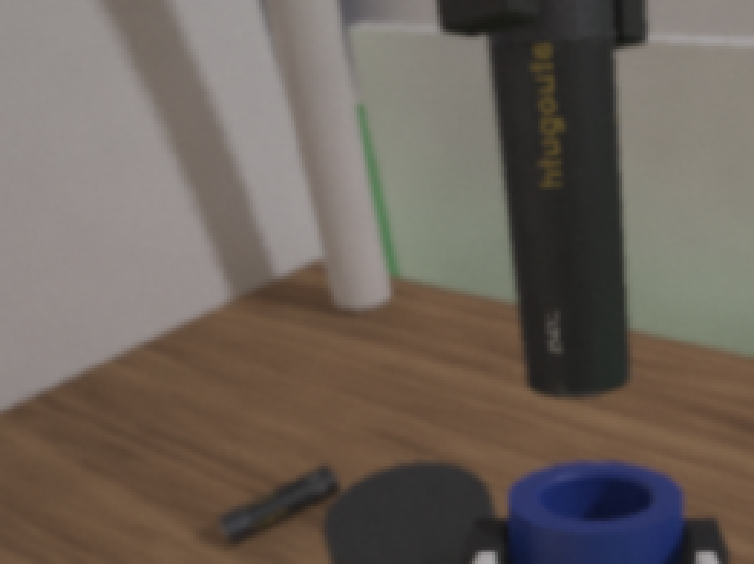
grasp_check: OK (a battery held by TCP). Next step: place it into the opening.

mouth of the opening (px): (595, 493)
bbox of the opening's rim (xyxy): [539, 472, 652, 518]
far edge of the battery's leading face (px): (579, 363)
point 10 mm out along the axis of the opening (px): (595, 443)
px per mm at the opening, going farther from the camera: 2.2
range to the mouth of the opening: 15.0 cm
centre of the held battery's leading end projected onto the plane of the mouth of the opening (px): (579, 495)
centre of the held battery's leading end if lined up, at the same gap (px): (595, 379)
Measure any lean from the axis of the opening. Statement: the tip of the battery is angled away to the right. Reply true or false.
true
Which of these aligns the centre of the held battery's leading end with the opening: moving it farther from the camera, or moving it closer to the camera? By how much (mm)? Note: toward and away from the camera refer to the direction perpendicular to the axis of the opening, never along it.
0.9 mm farther
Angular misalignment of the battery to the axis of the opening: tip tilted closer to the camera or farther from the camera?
farther
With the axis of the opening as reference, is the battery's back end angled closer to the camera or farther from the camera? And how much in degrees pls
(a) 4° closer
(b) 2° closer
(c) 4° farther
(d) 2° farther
a
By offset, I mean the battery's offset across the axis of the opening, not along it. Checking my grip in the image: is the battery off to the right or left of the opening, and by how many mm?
Left, 2.9 mm
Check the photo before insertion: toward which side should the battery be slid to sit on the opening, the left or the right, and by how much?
The right, 2.9 mm
